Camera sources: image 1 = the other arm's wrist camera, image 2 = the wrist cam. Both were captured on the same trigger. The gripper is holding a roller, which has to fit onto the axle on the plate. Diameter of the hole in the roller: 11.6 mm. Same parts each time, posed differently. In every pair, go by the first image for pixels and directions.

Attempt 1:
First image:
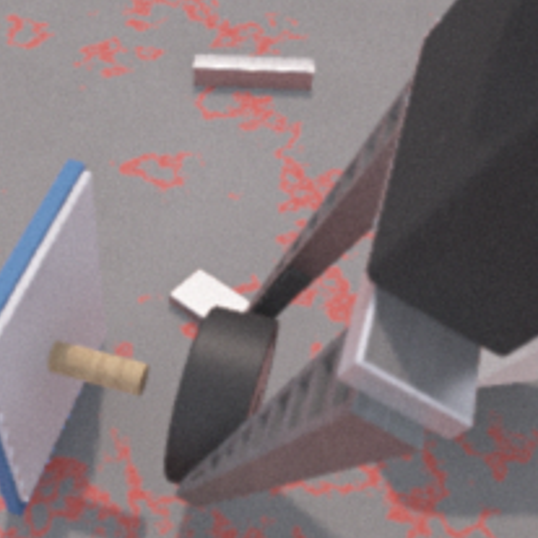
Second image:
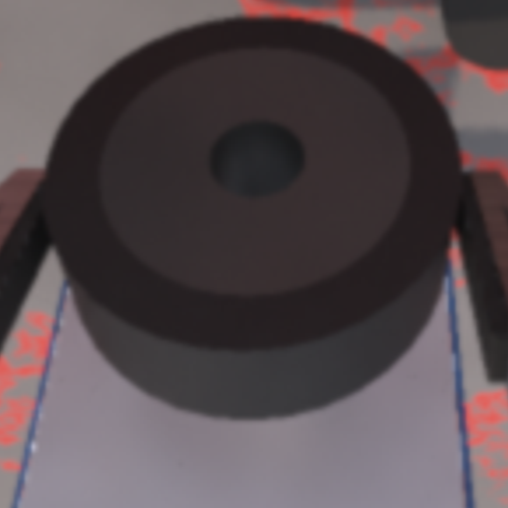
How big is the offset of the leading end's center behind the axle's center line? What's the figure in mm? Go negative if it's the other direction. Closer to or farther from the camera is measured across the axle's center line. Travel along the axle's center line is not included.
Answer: 0
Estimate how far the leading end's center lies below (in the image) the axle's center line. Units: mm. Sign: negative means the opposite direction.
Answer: 0
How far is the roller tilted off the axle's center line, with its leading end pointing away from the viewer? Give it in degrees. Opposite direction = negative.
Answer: 0
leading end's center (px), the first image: (191, 393)
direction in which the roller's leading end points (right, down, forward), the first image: [-0.95, -0.26, 0.17]

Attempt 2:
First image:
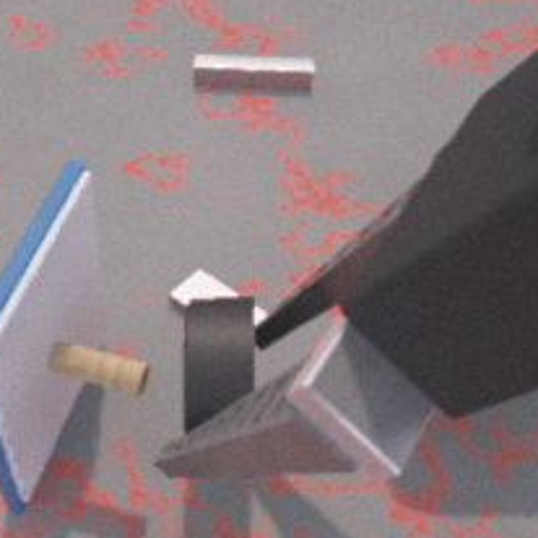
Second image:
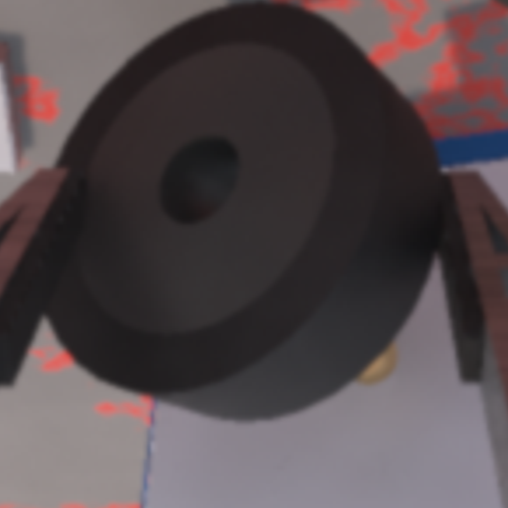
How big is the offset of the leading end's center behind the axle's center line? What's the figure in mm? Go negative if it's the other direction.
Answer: 6
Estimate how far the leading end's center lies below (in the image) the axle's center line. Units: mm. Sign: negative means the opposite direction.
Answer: -2
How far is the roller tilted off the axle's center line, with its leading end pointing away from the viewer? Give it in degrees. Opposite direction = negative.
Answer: -4
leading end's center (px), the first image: (190, 386)
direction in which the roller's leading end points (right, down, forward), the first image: [-0.99, 0.00, 0.11]

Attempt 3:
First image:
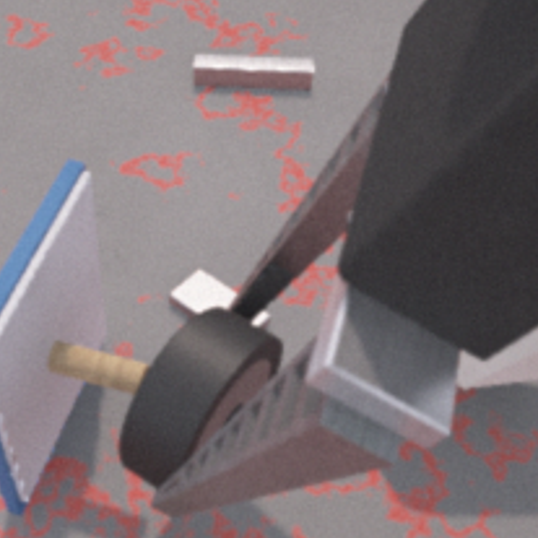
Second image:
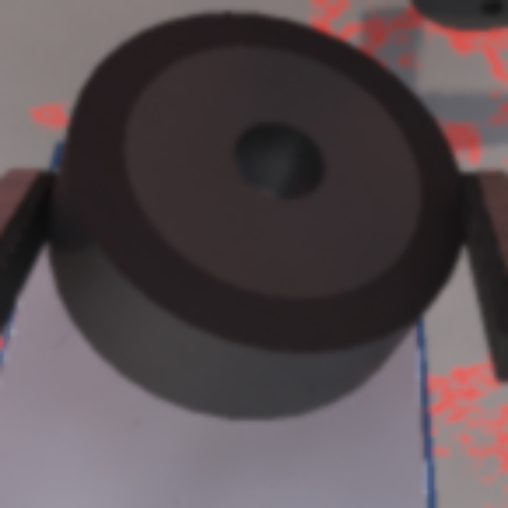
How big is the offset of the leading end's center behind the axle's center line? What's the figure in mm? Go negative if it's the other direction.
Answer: -7
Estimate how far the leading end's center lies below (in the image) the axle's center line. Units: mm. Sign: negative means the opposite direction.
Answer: 0
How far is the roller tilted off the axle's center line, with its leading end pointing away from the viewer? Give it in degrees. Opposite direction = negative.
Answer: 10
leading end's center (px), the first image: (174, 388)
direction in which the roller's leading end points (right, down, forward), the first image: [-0.81, -0.49, 0.32]

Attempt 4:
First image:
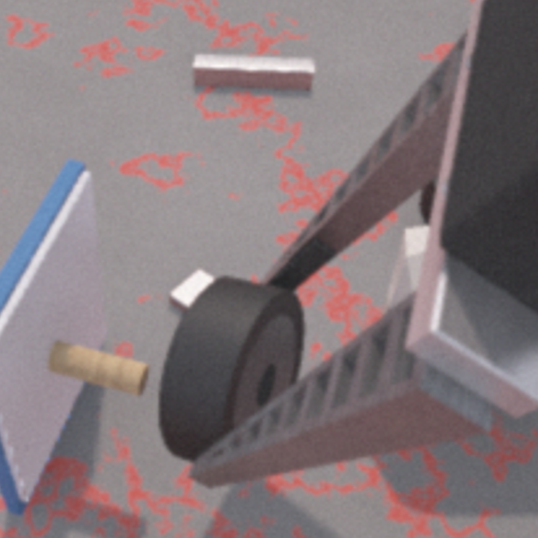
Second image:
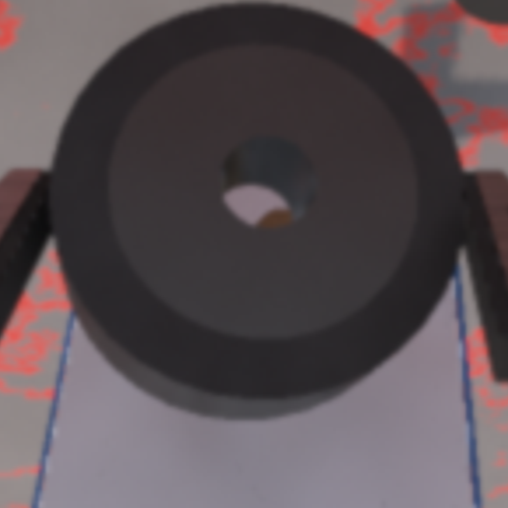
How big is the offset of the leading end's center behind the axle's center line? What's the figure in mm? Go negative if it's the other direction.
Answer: -5
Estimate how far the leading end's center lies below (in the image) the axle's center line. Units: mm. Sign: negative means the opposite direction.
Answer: -8
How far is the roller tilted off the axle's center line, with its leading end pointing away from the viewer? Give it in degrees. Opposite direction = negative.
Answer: 16
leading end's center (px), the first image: (205, 367)
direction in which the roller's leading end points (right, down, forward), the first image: [-0.86, -0.27, 0.43]

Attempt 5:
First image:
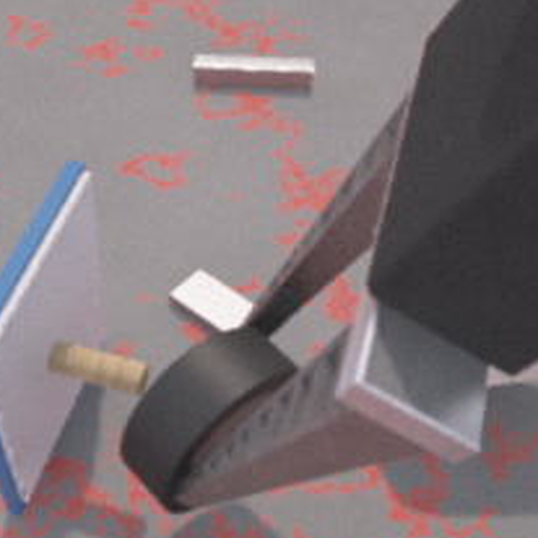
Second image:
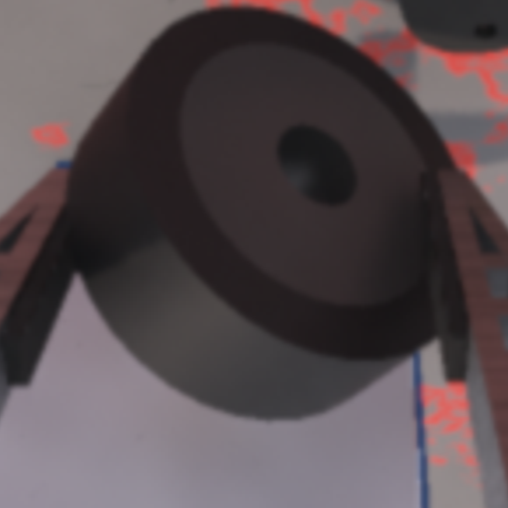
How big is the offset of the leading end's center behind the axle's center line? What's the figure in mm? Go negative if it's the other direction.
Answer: -6
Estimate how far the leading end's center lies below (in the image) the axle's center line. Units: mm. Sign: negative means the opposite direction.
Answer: 1
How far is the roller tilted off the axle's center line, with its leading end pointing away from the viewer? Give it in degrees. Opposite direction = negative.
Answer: 18
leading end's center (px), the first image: (192, 398)
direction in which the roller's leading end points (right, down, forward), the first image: [-0.63, -0.65, 0.42]

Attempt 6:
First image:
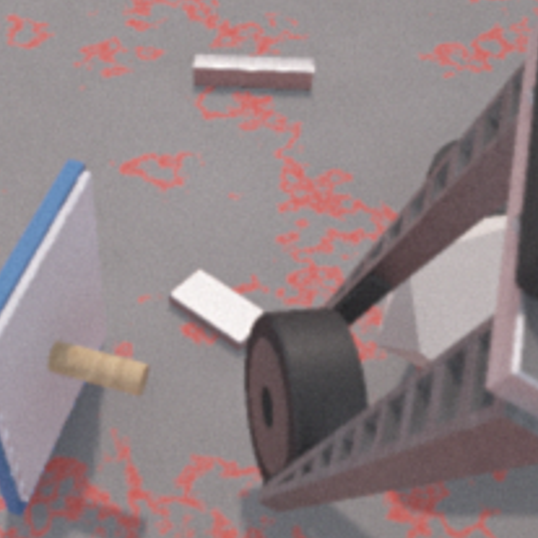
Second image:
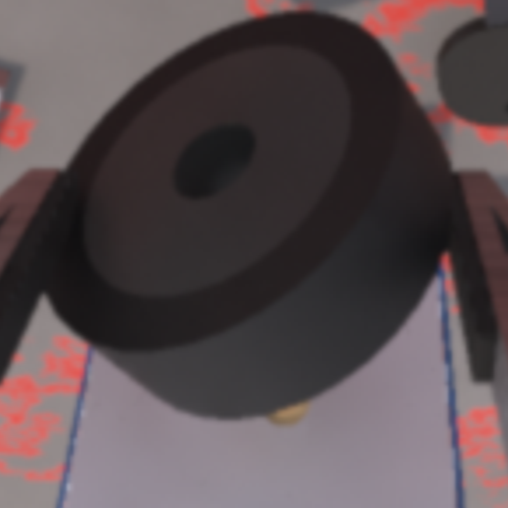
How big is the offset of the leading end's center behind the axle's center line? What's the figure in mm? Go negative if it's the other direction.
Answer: -5
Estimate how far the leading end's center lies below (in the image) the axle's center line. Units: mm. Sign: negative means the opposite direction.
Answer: -1
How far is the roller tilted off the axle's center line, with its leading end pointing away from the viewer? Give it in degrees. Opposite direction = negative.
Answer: -18
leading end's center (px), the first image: (267, 407)
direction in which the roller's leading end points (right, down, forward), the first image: [-0.99, 0.10, -0.13]
